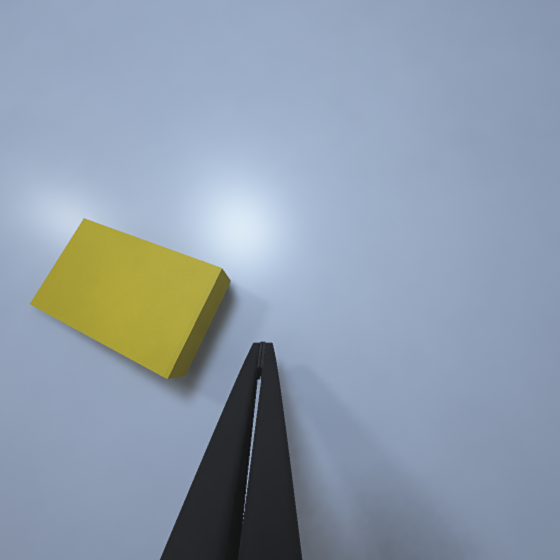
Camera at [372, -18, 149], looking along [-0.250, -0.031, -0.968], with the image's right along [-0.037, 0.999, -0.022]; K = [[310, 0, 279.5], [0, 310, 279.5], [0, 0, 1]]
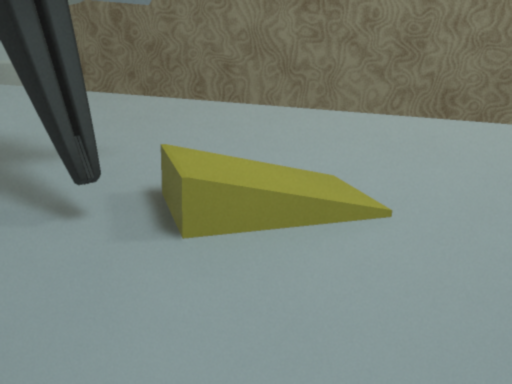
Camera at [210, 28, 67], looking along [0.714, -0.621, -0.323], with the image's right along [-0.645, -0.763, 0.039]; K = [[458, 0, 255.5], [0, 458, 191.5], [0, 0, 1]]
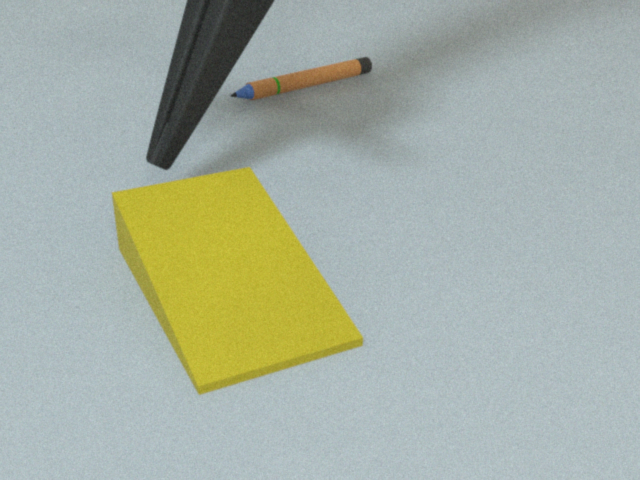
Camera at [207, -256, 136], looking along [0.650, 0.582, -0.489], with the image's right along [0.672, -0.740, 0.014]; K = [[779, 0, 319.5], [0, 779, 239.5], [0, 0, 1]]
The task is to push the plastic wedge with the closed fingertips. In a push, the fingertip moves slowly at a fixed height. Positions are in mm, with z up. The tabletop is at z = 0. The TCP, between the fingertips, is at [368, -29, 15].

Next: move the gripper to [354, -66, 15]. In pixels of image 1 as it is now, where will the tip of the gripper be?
[179, 312]

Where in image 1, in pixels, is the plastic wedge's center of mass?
[145, 298]

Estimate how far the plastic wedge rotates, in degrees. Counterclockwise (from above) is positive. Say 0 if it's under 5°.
0
